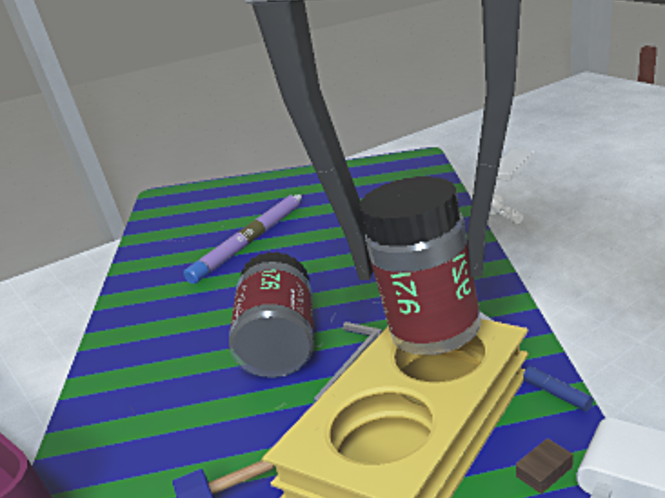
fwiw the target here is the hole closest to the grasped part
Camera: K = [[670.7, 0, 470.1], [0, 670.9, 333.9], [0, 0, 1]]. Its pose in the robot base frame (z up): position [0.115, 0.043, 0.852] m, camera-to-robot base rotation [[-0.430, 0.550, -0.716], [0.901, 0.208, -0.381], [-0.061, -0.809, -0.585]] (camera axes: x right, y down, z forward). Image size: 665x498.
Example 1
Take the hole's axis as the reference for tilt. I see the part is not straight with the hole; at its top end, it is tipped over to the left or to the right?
It is tipped to the left.
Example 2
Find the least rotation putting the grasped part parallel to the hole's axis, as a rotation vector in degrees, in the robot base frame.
[-5, -2, 0]
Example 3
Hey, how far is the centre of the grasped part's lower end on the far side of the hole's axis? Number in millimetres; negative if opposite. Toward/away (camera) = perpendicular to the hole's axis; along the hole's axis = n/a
-1.5
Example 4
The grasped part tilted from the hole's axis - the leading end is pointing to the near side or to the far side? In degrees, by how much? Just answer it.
Near side, 1°
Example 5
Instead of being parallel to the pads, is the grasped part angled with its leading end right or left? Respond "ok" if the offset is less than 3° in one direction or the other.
Right
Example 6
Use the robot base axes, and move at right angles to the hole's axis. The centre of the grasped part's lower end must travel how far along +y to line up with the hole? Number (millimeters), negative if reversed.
-0.5
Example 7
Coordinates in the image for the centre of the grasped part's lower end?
(436, 330)
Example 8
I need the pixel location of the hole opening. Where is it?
(439, 351)
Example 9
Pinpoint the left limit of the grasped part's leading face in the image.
(396, 337)
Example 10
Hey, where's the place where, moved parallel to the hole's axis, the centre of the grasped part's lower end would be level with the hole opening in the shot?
(439, 353)
